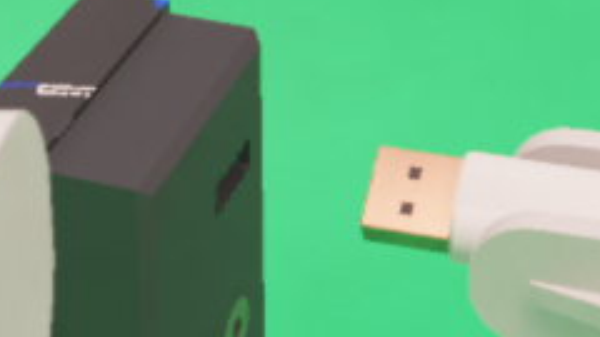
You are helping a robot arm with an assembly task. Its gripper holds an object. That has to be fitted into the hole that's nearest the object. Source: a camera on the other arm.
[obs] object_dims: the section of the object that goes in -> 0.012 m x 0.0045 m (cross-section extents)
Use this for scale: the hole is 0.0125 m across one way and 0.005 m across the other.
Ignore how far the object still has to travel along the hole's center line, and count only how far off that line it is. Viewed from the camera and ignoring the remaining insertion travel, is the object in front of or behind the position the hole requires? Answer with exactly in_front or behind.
in_front
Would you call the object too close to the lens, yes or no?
Yes
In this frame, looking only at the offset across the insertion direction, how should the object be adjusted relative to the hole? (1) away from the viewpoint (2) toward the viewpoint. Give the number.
1
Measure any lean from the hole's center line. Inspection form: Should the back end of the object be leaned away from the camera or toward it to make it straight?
The back end should be leaned 4° toward the camera.
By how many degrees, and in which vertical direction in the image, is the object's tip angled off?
2° down
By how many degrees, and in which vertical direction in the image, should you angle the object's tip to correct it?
2° up
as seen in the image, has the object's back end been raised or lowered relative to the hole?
it's been raised.
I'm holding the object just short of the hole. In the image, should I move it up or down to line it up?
down
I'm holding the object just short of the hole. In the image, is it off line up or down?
up
